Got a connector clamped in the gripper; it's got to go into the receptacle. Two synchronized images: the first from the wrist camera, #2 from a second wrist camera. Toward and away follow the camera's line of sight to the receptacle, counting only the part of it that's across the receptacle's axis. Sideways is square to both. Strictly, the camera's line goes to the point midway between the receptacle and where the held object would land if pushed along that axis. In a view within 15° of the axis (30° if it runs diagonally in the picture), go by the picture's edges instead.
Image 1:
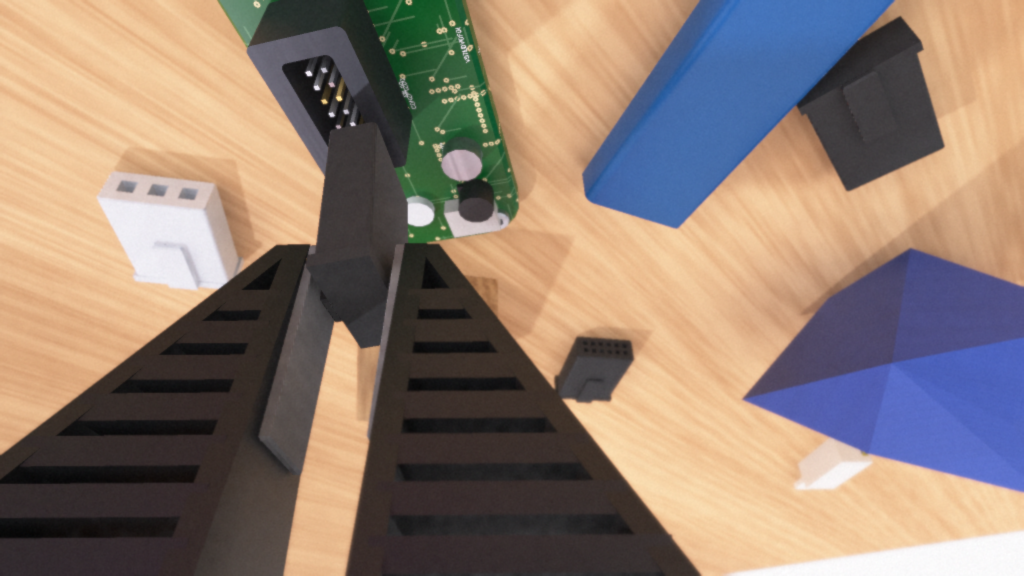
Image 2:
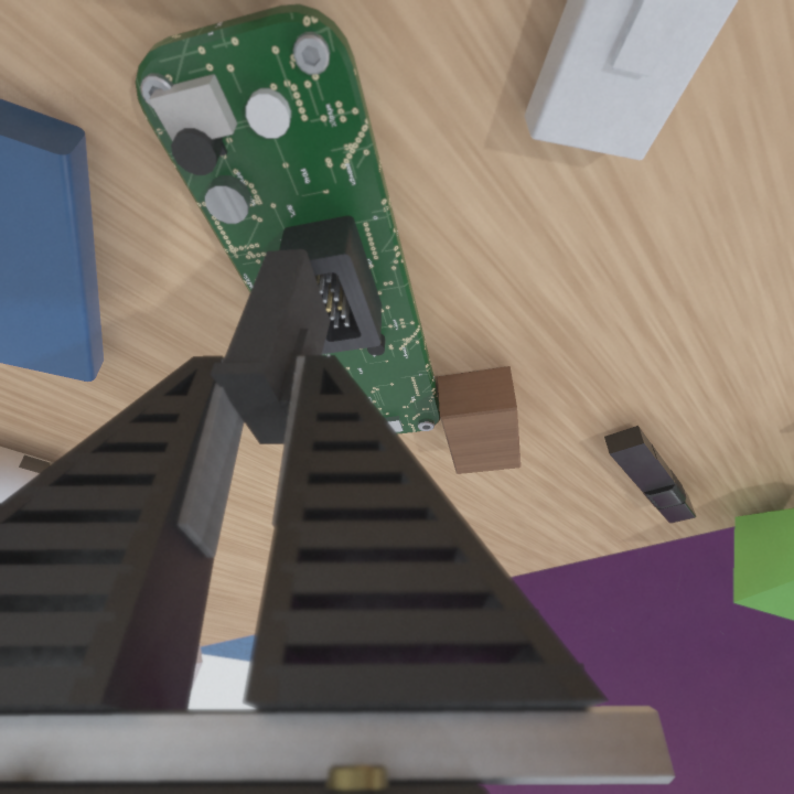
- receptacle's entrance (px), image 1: [333, 112]
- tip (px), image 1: [371, 169]
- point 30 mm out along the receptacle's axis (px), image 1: [293, 259]
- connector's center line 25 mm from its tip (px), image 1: [365, 287]
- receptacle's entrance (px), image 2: [331, 309]
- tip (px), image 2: [300, 288]
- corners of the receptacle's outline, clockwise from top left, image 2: [296, 278], [336, 271], [362, 337], [327, 342]
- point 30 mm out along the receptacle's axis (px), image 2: [317, 432]
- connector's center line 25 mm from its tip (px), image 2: [266, 394]
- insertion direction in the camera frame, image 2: [0.00, -0.80, 0.60]
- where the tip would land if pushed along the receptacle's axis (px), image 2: [302, 276]
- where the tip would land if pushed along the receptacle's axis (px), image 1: [374, 155]
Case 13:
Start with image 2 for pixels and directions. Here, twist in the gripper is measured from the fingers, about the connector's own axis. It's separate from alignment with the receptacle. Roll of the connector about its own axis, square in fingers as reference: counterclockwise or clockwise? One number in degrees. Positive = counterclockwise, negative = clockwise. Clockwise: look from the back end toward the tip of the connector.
8
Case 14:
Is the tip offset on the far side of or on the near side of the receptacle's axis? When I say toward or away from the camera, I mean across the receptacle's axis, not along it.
near side
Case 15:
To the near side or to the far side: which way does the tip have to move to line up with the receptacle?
far side
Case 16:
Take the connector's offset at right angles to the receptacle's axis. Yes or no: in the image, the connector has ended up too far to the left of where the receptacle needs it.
Yes
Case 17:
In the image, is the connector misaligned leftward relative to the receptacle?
Yes
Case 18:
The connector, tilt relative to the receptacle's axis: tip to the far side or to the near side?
near side
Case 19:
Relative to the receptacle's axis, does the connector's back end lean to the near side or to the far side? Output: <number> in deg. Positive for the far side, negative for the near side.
2
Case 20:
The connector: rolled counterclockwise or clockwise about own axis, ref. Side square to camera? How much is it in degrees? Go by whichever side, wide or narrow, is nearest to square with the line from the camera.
counterclockwise, 30°
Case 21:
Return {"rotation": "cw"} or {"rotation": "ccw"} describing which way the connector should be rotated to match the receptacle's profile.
{"rotation": "ccw"}
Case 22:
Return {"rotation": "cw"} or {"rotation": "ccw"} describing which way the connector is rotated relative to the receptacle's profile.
{"rotation": "cw"}
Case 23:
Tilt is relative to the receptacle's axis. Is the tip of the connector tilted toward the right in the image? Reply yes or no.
yes
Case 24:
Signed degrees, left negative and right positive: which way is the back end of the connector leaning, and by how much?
-5°
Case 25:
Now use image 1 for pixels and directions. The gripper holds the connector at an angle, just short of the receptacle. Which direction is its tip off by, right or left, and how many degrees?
Left, 5 degrees
